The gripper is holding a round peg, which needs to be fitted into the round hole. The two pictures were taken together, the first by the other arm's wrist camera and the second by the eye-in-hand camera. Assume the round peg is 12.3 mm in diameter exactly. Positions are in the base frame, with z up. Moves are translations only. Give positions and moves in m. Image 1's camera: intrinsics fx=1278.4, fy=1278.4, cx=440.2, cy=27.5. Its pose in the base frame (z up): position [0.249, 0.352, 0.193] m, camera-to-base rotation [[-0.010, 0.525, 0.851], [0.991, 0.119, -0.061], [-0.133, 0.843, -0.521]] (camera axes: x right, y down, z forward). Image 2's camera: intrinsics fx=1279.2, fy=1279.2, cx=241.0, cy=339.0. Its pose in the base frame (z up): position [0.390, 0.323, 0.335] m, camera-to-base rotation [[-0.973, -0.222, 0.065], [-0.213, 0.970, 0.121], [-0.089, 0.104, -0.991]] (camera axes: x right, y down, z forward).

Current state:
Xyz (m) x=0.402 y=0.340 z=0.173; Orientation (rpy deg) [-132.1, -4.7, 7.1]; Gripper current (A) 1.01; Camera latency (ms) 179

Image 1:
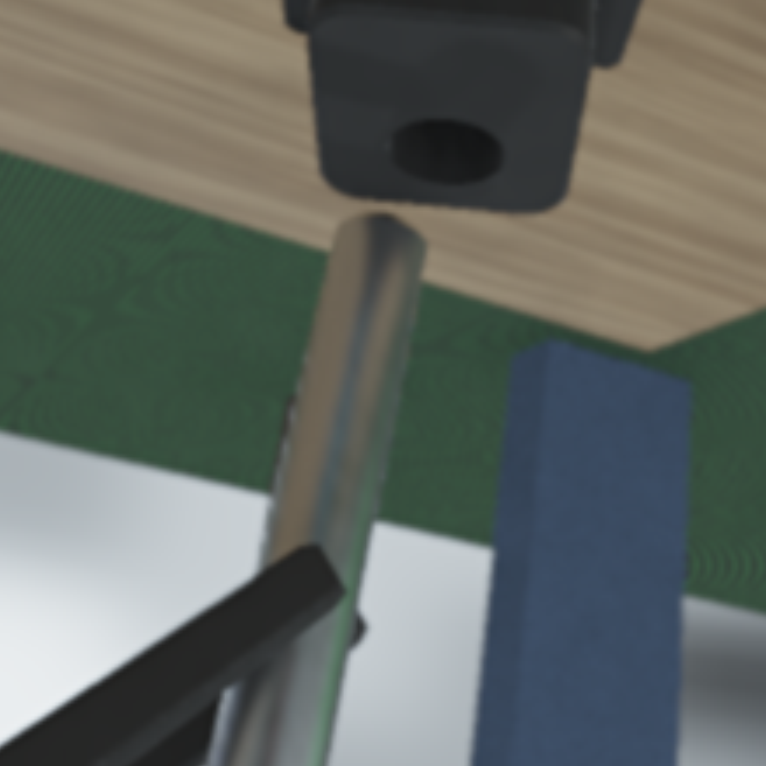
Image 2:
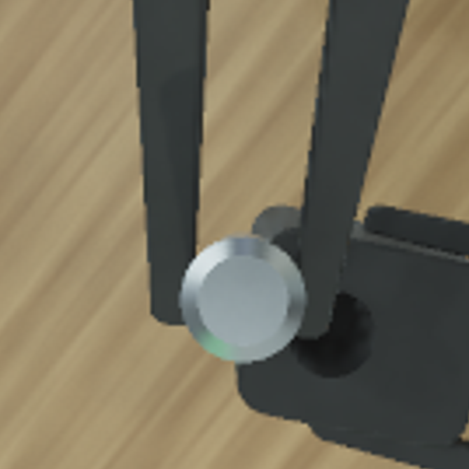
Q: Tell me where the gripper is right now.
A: x=0.402 y=0.340 z=0.173
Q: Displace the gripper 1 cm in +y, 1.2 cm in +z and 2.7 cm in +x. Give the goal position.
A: x=0.429 y=0.350 z=0.185
